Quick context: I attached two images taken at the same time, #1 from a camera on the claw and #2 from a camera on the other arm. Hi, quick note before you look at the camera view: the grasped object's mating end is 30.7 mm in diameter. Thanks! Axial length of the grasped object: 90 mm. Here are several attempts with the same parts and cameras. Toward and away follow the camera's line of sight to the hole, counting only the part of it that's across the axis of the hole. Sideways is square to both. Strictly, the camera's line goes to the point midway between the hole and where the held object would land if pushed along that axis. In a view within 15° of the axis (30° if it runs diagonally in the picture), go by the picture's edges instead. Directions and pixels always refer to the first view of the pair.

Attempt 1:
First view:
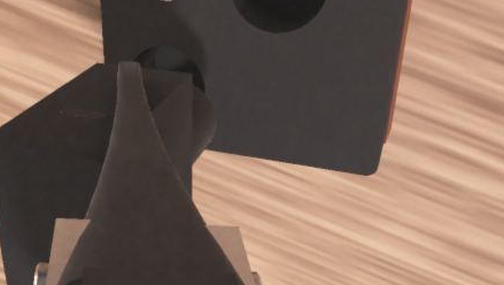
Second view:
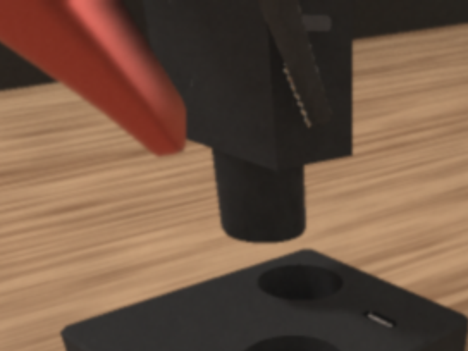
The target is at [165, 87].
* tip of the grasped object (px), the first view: [178, 116]
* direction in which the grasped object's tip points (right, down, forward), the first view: [0.43, -0.43, 0.80]

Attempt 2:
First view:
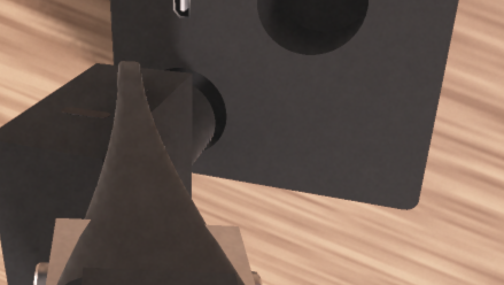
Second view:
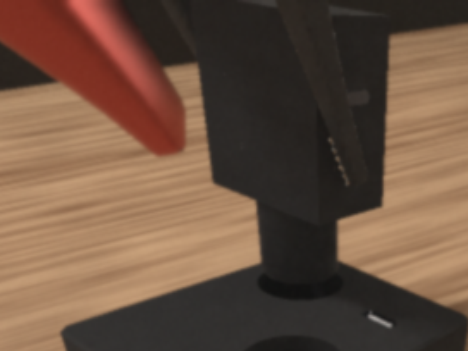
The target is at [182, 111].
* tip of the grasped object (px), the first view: [177, 117]
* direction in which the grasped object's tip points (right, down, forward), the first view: [0.41, -0.43, 0.80]

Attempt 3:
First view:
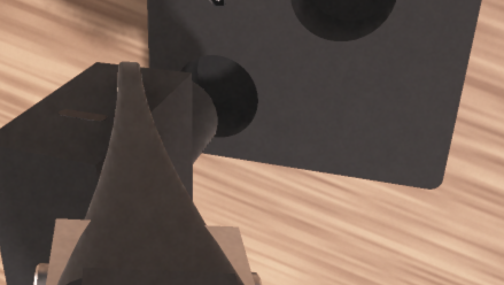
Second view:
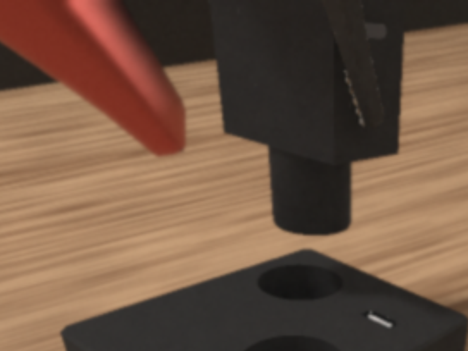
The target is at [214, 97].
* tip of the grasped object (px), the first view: [179, 114]
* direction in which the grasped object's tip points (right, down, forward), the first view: [0.43, -0.45, 0.78]
